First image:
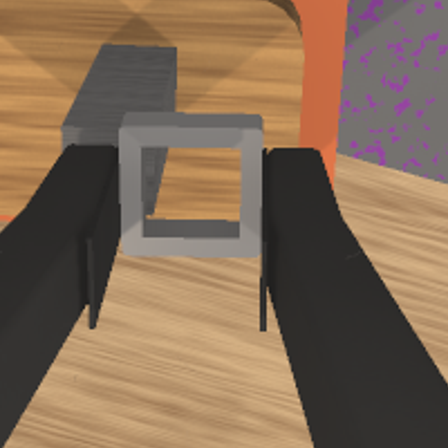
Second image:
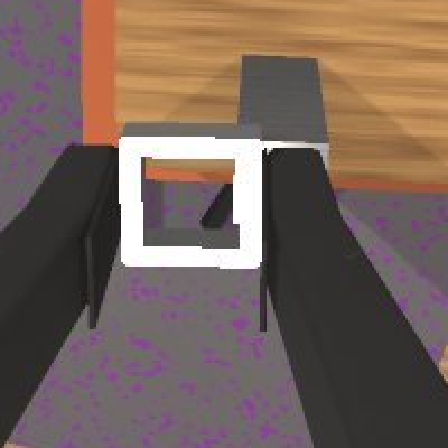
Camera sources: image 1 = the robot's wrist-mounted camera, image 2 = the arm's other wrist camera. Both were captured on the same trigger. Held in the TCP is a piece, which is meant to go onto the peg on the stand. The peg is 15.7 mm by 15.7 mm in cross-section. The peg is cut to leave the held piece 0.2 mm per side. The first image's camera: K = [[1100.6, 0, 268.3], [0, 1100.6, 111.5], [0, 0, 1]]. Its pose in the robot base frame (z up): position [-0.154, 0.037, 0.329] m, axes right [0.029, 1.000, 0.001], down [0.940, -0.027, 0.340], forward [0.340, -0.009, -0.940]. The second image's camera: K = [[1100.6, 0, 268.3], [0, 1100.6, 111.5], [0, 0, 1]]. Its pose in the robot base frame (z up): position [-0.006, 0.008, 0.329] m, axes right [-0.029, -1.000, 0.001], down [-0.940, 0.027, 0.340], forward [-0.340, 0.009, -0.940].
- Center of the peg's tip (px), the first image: x=107, y=171
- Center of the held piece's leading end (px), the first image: x=193, y=176
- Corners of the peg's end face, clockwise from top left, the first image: x=60, y=126, x=154, y=130, x=153, y=215, x=62, y=211
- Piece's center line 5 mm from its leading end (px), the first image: x=191, y=188
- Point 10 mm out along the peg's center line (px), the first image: x=99, y=195
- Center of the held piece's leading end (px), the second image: x=193, y=186
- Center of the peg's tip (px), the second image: x=280, y=184
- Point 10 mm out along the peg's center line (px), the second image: x=280, y=209
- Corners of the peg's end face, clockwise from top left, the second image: x=236, y=139, x=329, y=143, x=323, y=228, x=232, y=223
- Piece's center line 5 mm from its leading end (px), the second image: x=191, y=198
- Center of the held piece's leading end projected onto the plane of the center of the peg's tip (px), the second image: x=194, y=182
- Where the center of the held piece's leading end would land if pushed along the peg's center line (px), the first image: x=194, y=173
